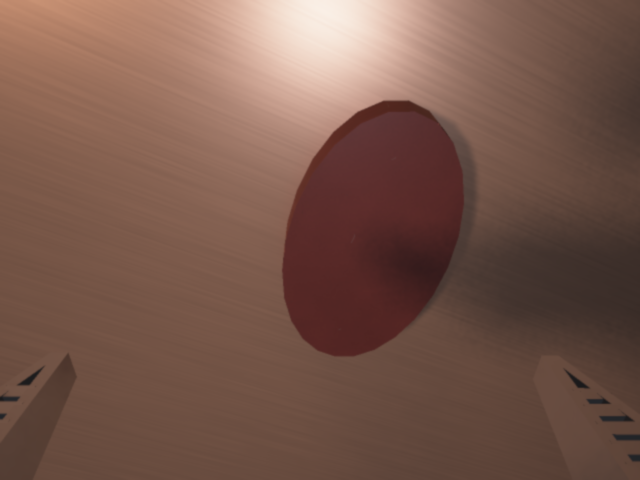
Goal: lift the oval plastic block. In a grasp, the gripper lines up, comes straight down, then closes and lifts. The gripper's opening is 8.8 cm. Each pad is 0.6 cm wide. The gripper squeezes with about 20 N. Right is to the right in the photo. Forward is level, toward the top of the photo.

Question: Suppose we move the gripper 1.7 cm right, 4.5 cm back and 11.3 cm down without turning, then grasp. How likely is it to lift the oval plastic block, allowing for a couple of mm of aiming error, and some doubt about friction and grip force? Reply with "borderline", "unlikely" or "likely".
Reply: borderline

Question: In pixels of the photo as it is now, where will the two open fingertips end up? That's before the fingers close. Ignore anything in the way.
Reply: [250, 244] and [451, 246]

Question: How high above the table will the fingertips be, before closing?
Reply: 0.8 cm

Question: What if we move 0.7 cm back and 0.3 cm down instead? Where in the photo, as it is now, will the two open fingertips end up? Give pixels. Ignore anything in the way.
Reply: [87, 378] and [524, 381]
